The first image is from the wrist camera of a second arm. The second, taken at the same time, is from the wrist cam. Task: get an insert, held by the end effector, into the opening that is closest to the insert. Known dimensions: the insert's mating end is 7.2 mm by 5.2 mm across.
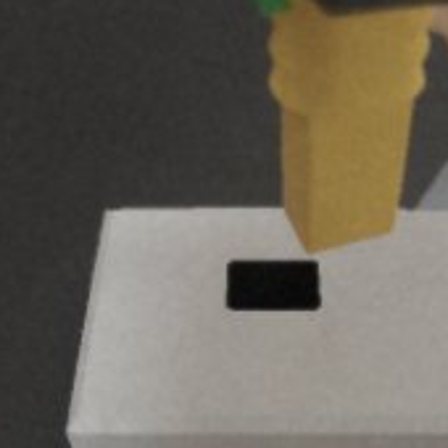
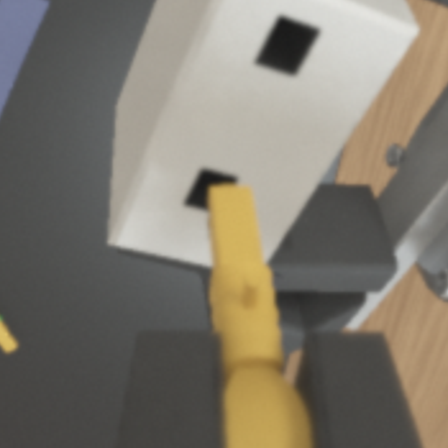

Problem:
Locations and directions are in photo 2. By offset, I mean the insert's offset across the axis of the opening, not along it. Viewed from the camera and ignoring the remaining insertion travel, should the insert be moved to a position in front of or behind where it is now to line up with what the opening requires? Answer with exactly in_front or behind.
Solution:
behind
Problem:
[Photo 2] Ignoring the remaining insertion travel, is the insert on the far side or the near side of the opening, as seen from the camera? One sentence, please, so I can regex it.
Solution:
It is on the near side.
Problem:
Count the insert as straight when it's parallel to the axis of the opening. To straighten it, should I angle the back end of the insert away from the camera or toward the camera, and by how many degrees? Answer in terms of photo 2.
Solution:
Toward the camera, 2 degrees
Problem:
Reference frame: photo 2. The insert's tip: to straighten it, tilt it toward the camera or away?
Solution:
Away, by 2°.
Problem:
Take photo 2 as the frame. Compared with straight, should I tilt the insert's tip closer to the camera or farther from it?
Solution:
Farther from the camera.
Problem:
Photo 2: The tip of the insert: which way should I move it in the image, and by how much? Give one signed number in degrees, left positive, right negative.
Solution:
-2°
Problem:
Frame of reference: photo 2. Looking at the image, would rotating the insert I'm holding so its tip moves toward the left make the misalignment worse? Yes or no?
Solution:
Yes
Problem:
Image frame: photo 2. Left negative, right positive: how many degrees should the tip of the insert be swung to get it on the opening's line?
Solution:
2°
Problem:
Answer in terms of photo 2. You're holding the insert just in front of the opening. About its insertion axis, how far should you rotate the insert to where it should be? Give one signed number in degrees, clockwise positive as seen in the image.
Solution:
+19°
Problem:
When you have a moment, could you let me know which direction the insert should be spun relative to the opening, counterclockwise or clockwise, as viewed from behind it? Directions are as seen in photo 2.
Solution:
Clockwise
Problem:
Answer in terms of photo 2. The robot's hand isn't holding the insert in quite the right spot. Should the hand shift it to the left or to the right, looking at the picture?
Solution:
It should shift it to the left.
